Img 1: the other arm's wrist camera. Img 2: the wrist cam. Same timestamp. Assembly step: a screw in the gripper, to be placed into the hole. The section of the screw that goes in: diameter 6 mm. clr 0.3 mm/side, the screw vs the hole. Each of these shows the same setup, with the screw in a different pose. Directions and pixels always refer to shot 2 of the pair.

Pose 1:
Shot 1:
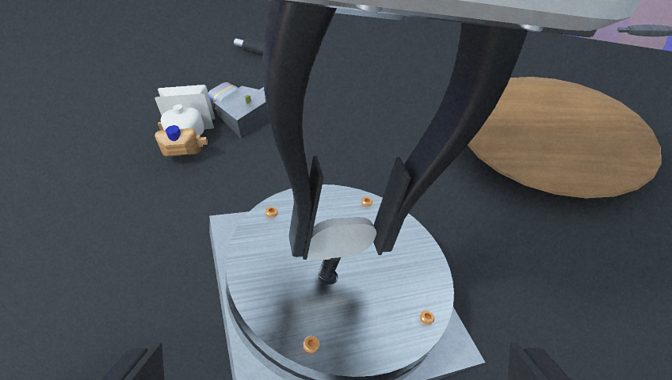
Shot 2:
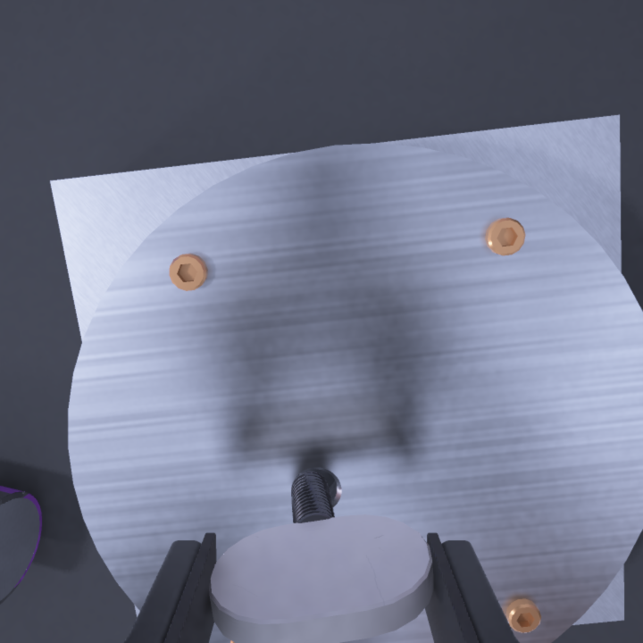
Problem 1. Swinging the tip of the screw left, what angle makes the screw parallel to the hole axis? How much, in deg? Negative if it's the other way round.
-5
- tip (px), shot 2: x=309, y=488
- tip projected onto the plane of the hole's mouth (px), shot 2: x=309, y=486

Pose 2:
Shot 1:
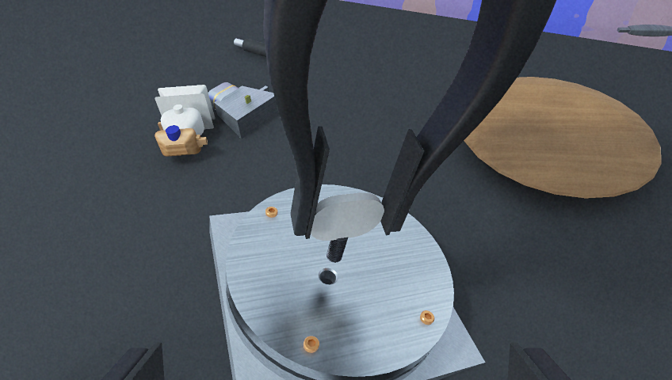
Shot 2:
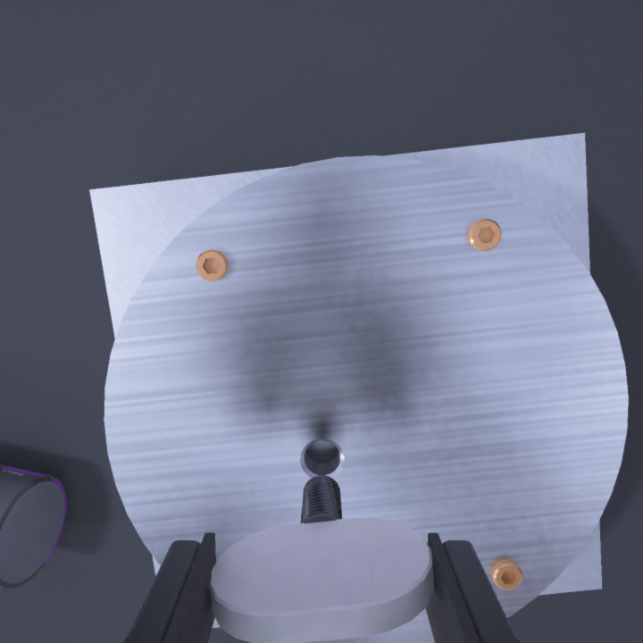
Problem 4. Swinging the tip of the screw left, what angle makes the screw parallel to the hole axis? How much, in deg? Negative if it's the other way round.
0
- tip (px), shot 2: x=321, y=491
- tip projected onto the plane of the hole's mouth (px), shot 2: x=321, y=460
